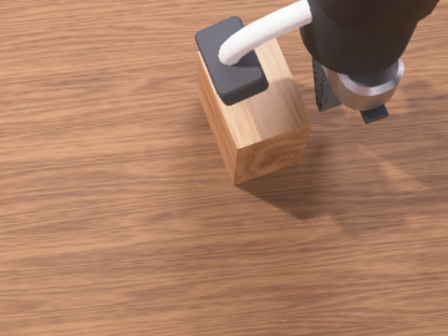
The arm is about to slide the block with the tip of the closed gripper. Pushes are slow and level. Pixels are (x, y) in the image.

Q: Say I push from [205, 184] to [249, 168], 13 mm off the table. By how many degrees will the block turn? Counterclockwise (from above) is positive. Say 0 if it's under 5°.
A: 25
